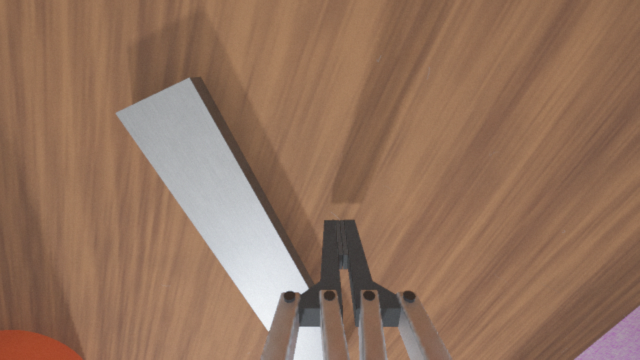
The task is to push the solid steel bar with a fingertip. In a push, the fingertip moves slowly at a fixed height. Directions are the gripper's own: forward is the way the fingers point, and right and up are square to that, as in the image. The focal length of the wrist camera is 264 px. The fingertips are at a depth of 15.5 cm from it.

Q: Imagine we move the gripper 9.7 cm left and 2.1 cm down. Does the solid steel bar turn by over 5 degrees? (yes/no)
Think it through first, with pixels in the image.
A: The push goes from [339, 226] to [183, 256].
In the image, it goes mostly left.
The center of mass is at [260, 257].
The push's line passes above the center of mass.
Pushing left, above the center of mass, turns it counterclockwise.
Answer: yes

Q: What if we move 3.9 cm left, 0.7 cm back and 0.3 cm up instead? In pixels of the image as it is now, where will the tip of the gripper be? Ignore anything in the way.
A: [270, 230]
